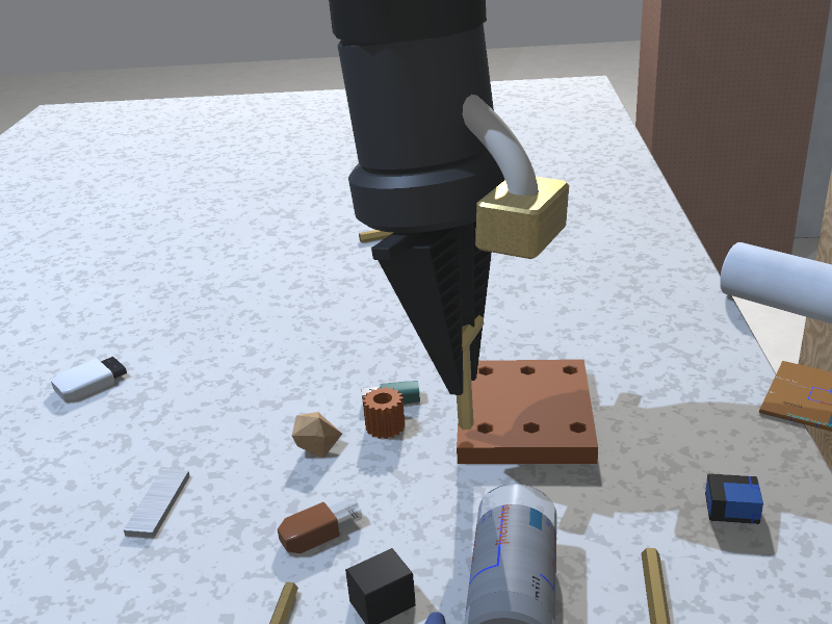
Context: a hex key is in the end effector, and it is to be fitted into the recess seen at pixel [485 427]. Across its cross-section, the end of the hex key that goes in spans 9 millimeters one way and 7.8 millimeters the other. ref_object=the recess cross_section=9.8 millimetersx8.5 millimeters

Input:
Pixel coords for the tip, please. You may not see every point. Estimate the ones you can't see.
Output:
(466, 425)
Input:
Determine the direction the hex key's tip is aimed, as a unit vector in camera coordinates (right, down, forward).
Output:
[0.08, 0.79, 0.61]
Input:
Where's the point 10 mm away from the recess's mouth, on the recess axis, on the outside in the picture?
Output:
(484, 414)
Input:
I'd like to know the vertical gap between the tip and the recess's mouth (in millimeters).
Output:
6 mm
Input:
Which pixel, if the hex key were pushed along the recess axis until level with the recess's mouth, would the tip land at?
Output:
(466, 433)
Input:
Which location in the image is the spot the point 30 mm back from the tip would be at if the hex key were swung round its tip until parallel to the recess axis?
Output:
(464, 382)
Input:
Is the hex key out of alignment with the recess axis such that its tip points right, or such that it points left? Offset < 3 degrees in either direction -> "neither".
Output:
neither
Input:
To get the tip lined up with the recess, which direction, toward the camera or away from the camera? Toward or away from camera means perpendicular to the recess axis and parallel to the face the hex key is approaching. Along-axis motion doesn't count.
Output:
Away
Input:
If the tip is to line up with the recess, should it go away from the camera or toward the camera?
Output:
Away
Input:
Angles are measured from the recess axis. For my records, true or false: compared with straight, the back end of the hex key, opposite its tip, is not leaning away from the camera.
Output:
True
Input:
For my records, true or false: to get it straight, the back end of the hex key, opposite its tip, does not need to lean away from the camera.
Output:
False
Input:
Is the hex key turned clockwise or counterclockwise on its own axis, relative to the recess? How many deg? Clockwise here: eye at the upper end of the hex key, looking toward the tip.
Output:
Clockwise, 23 degrees
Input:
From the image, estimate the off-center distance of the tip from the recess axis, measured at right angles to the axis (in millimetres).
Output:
12 mm
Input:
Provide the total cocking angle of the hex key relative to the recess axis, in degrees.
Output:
9 degrees
